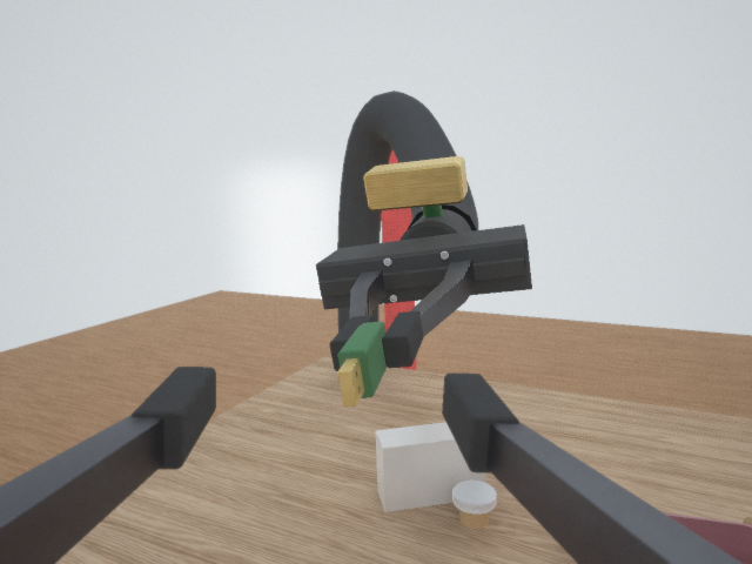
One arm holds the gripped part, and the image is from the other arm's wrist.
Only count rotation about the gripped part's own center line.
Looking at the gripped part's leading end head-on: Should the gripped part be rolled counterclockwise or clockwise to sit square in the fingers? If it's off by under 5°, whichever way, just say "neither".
neither
